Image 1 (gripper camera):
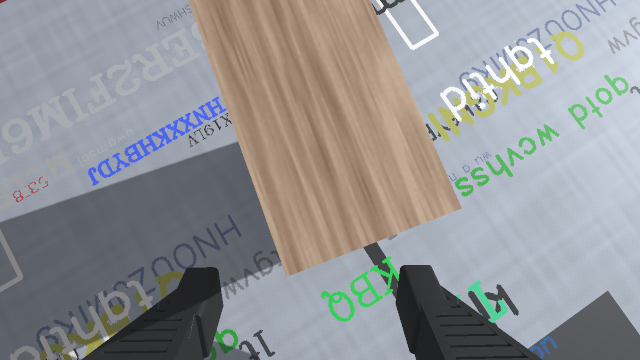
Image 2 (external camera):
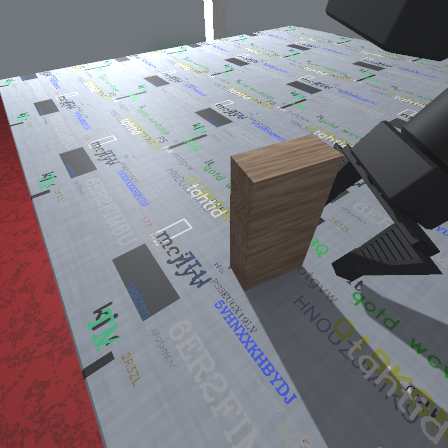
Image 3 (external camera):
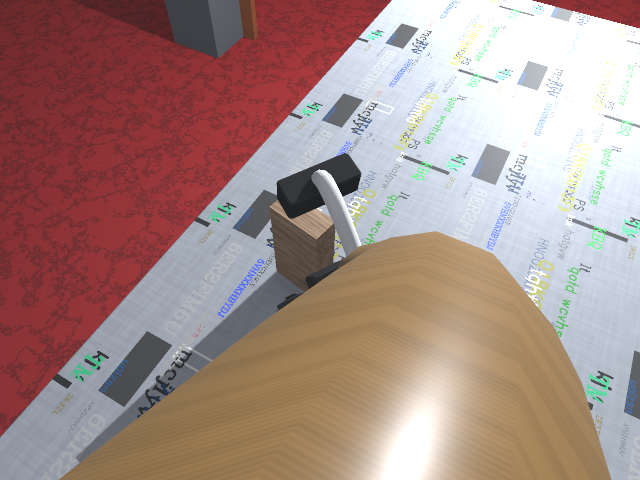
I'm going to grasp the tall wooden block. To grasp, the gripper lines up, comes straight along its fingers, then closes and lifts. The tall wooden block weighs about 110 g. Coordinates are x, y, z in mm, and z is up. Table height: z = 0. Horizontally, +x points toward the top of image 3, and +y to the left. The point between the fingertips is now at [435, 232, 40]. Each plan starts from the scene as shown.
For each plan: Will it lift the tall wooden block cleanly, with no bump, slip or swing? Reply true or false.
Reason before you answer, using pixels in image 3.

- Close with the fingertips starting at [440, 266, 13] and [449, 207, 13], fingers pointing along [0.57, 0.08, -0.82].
Open fingertips: [291, 296] and [347, 289]
Their height above the table: 13 mm
Way in: clear.
The fingers overlap it by 13 mm from their tips.
They meet a corner or a slope.
That's too steep for friction to hold.
Answer: false

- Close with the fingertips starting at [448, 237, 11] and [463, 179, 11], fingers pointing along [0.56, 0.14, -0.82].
Open fingertips: [319, 290] and [372, 279]
Their height above the table: 11 mm
Way in: a finger hits the tall wooden block at [316, 284].
Answer: false

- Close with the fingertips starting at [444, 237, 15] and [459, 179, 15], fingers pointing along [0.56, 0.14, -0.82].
Open fingertips: [319, 291] and [372, 280]
Their height above the table: 15 mm
Way in: a finger hits the tall wooden block at [316, 285].
Answer: false

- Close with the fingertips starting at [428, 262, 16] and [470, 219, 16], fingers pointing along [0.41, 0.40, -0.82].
Open fingertips: [295, 305] and [335, 271]
Their height above the table: 16 mm
Way in: clear.
The fingers overlap it by 18 mm from their tips.
Width at the pads: 27 mm
Once gripped, the pads press on it head-on.
Weight: about 110 g
Center of mass: [303, 248]
The pads can hold that.
Answer: true
